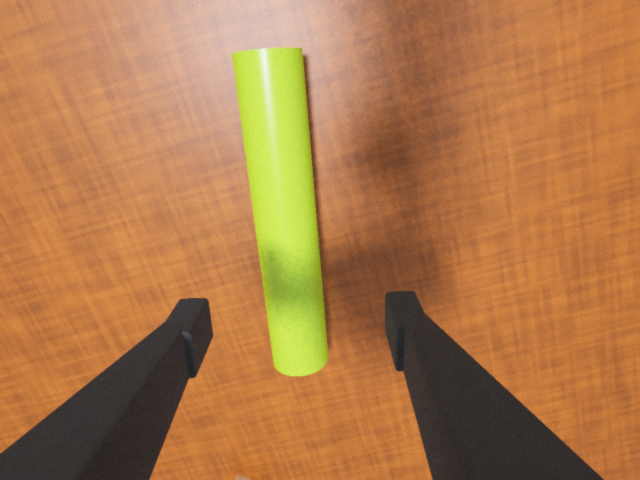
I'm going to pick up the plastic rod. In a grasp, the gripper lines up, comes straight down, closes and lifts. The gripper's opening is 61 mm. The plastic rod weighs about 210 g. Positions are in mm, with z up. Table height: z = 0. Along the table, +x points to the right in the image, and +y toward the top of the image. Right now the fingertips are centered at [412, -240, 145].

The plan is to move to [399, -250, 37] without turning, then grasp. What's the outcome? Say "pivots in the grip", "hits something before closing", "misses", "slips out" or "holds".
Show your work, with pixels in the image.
Open fingertips: [234, 241] and [336, 238]
Their height above the table: 37 mm
Way in: clear.
The fingers overlap it by 2 mm from their tips.
They meet a corner or a slope.
That's too steep for friction to hold.
Answer: slips out
